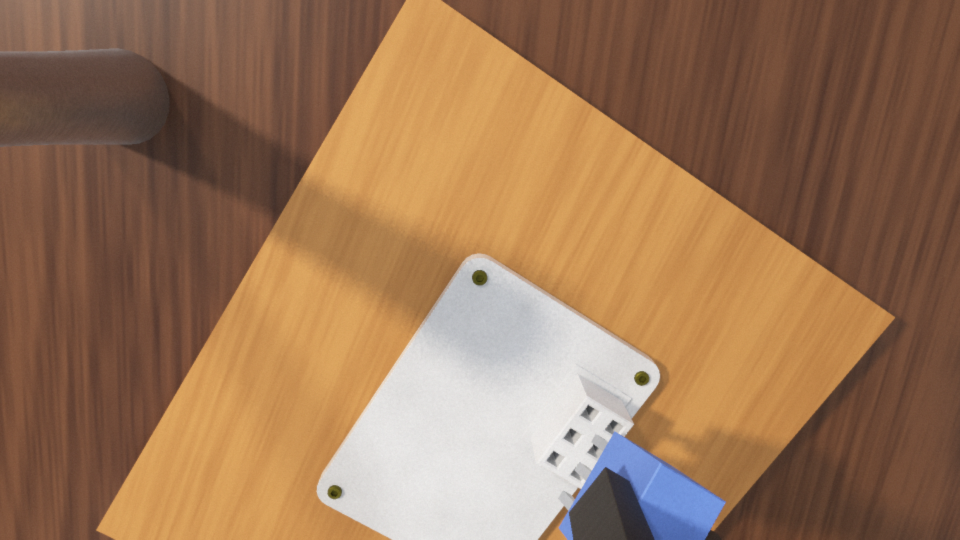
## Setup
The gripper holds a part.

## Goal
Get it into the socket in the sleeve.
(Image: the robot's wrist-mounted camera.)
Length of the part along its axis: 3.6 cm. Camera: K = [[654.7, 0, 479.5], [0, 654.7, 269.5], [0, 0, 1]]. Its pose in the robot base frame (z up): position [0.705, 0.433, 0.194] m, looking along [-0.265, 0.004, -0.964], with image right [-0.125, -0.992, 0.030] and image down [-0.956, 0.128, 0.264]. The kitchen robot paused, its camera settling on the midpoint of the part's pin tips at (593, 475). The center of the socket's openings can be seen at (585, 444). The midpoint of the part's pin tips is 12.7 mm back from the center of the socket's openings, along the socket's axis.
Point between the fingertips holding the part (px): (644, 523)
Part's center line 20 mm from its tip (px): (628, 507)
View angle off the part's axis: 29.2°
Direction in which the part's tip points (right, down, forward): [-0.21, -0.04, 0.98]
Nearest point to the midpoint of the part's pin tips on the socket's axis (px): (594, 471)
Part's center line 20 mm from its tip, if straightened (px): (611, 527)
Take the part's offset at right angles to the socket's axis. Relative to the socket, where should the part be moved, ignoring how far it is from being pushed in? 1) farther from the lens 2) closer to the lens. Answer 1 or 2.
2
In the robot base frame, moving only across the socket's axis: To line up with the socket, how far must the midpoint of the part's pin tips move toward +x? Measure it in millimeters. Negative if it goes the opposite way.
+1.2
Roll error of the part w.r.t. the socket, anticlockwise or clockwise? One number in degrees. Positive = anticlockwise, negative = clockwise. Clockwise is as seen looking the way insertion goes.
-0.6
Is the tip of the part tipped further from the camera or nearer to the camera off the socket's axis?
Further
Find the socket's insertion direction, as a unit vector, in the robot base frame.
[0.00, 0.00, -1.00]
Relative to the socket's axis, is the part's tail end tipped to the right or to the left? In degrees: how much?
14.2° right
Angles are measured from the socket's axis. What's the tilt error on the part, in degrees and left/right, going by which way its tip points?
14.2° left
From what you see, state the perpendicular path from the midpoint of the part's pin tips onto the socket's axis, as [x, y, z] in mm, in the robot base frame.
[1.2, -0.3, 0.0]
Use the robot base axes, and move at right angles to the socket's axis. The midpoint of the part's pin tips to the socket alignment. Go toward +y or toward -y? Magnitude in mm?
0.3 mm -y
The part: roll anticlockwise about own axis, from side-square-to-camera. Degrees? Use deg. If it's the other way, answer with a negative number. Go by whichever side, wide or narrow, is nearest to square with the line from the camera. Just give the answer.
+11.0
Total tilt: 16.6°
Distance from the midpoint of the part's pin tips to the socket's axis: 1.2 mm
